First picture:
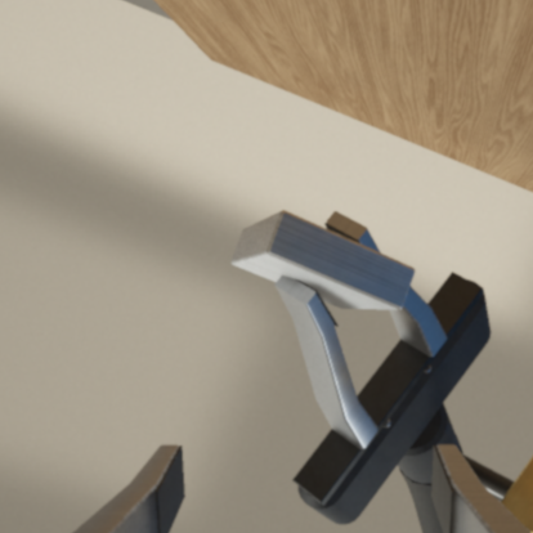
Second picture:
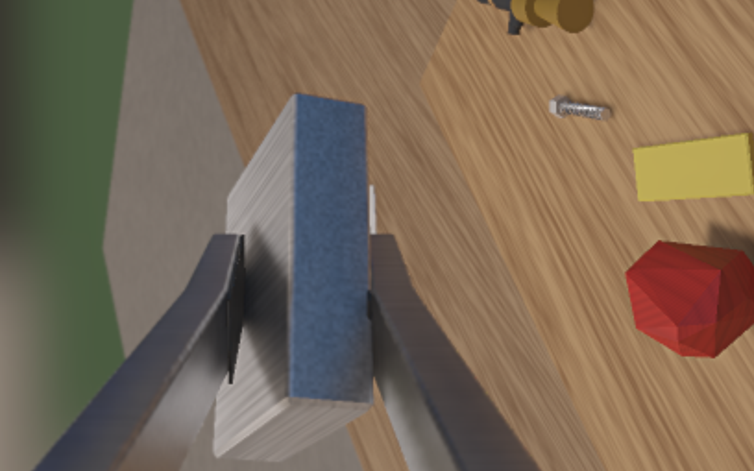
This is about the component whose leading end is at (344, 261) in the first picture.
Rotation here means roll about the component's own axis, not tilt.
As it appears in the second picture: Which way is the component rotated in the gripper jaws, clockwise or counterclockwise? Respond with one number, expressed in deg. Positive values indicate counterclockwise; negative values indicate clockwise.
-19

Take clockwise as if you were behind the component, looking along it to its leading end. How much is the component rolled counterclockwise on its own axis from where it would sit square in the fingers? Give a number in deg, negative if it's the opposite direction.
-19
